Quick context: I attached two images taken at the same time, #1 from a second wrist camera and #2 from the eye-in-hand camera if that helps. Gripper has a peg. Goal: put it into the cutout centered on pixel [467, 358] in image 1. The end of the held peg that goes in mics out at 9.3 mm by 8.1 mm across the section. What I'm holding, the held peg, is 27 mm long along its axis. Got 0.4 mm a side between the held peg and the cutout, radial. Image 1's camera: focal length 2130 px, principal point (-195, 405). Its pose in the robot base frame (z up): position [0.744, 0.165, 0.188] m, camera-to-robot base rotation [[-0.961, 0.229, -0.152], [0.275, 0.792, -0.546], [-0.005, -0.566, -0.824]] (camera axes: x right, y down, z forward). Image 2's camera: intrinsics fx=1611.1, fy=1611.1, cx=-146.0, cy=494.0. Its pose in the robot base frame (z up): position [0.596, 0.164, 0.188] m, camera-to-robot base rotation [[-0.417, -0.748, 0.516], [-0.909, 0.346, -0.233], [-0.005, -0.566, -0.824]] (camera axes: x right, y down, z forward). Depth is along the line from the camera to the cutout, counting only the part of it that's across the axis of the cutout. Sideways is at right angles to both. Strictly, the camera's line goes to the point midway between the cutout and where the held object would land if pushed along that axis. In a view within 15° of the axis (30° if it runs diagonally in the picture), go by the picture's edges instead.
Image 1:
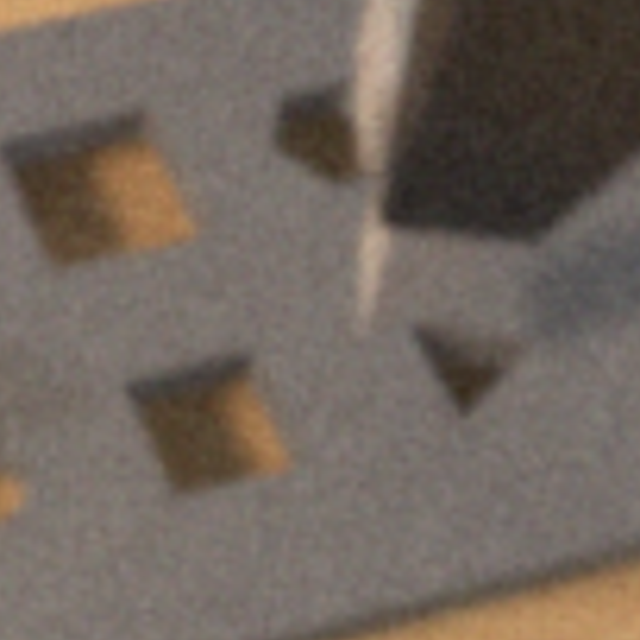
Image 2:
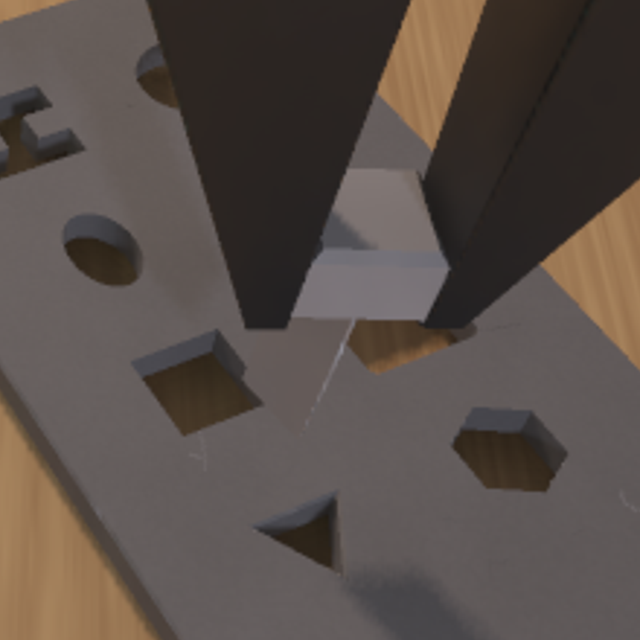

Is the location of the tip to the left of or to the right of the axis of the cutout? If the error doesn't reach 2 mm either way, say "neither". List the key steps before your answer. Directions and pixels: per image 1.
Tip at (394, 294), cutout at (467, 358)
Gap along the axis ≈ 11.8 mm
Pushed straight in, it lands at (363, 381)
Its miss has a component of 88.4 px left
Scale that way ≈ 12.37 px/mm
Offset = 88.4 / 12.37 = 7.1 mm
Answer: left
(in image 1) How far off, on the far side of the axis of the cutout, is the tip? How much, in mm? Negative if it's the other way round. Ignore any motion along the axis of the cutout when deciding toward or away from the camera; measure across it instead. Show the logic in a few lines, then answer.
Image 1: tip at (394, 294), cutout at (467, 358)
Image 2: tip at (289, 400), cutout at (312, 531)
Let g be the gap along the axis, d the offset away from image 1's camera, and s the offset to the right in image 1
s ≈ -7.1 mm
In image 1 it looks 2.6 mm out along the axis: 0.63 g + 0.78 d + 0.02 s = 2.6
In image 2 it looks -7.2 mm across the axis (right is positive): 0.99 d + 0.17 s = -7.2
Solving: g = 11.8 mm, d = -6.1 mm
Answer: -6.1
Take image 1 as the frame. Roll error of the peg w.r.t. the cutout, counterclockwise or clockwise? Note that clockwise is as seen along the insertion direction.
clockwise
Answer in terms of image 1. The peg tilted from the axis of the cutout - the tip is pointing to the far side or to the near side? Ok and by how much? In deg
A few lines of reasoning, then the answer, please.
If it were straight, the peg would be seen about 40° from end-on
It's seen about 43° from end-on
Its top leans 43 - 40 = 3° to the far side, so its tip points to the near side
Answer: near side, 3 degrees
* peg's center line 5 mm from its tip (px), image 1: (407, 251)
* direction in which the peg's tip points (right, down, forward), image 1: [0.02, 0.61, 0.79]
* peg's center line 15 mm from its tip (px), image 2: (331, 302)
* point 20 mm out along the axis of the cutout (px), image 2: (359, 418)
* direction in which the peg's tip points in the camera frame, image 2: [-0.05, 0.59, 0.81]
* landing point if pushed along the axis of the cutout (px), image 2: (266, 466)
